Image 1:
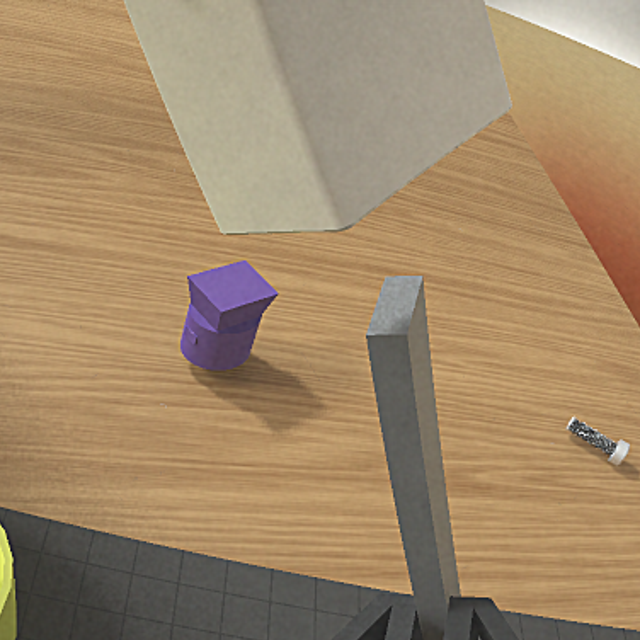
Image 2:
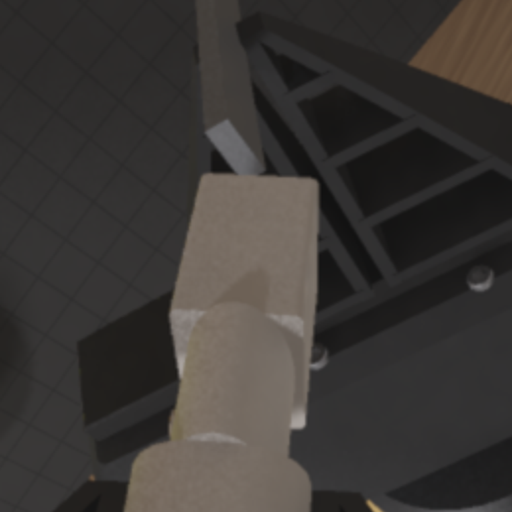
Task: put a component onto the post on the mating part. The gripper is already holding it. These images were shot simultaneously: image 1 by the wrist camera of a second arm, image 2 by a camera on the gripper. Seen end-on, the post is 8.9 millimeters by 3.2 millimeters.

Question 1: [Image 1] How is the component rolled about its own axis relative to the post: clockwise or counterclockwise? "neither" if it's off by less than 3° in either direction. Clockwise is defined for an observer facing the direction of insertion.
clockwise
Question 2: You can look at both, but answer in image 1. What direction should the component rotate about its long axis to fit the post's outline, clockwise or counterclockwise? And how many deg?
counterclockwise, 30°
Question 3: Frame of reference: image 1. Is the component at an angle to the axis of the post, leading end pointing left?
no
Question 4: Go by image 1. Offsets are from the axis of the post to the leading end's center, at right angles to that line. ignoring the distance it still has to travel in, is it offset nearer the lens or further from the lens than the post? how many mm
nearer the lens, 4 mm
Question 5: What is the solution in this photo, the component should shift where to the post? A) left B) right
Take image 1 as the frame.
B
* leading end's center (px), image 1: (370, 166)
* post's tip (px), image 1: (395, 303)
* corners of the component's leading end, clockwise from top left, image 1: (217, 238), (387, 119), (518, 106), (346, 234)
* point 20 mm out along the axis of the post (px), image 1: (372, 52)
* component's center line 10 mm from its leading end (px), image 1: (322, 28)
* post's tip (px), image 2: (235, 151)
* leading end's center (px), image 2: (261, 236)
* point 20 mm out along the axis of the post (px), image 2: (249, 254)
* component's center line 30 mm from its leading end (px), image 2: (228, 464)
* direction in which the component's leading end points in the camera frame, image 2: [-0.01, -0.77, 0.64]
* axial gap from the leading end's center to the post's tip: 13 mm
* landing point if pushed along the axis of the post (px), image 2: (252, 172)
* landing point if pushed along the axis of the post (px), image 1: (388, 329)
